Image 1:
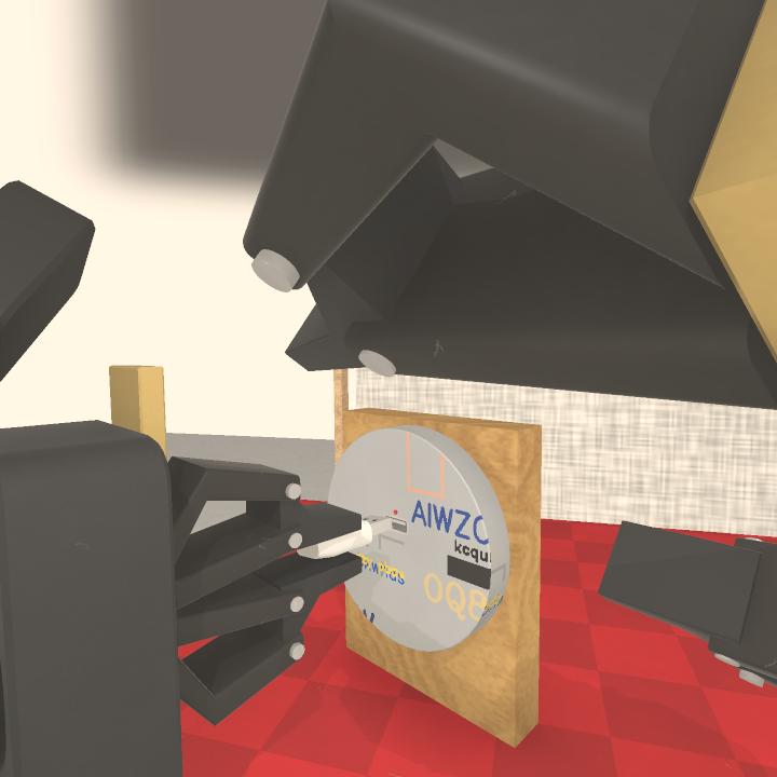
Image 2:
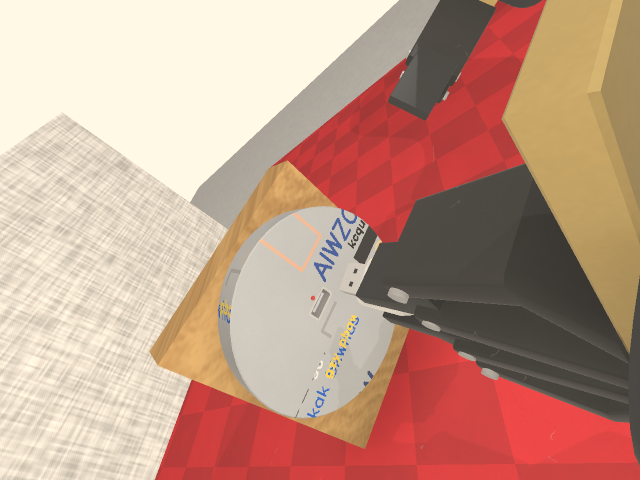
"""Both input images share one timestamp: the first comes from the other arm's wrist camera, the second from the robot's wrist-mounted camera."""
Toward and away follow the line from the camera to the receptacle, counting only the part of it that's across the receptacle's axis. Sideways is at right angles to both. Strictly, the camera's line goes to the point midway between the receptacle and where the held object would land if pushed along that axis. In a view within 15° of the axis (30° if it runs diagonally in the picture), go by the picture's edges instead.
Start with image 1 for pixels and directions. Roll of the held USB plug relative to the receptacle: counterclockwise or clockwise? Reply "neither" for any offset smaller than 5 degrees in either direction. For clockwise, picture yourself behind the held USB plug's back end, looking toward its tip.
Counterclockwise

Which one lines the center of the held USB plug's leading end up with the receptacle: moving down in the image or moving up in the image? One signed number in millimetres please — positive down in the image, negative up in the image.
2.7

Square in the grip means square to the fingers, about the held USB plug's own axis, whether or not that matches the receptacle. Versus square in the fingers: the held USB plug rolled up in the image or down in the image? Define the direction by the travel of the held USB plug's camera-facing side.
Up

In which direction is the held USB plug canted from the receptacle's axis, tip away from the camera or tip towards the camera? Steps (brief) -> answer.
Tip at [381, 521]
30 mm back along its center line: [318, 543]
If it were straight, that would be at [320, 543]
The difference has a component of 2.1 px away from the camera
At about 1.69 px/mm, that's 2.1 / 1.69 = 1.2 mm
Its back end leans asin(1.2 / 30) = 2° that way, so its tip points towards the camera
Final answer: Towards

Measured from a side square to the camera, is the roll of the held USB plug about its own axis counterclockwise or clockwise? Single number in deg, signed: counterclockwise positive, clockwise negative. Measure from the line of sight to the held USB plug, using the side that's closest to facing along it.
-17

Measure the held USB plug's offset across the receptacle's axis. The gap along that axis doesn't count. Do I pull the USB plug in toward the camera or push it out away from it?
Push it out away from the camera, 13.0 mm.

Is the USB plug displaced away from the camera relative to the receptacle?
No
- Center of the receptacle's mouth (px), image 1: [395, 524]
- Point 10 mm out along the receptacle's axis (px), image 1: [379, 530]
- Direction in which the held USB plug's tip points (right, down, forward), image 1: [0.73, -0.07, 0.68]
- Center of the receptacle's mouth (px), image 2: [320, 303]
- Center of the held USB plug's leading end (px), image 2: [347, 277]
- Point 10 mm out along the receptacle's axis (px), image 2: [335, 307]
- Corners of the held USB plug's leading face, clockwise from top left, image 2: [348, 261], [356, 265], [346, 293], [338, 290]
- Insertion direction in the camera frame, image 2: [-0.59, 0.02, 0.81]
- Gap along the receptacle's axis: 19.0 mm
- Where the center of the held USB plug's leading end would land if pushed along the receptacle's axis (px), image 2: [318, 274]
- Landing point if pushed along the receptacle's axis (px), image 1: [414, 510]

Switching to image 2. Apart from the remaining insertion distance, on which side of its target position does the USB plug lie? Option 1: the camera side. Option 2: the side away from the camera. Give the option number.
1

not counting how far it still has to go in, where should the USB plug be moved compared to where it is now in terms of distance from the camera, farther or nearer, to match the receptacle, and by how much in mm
farther, 4.0 mm
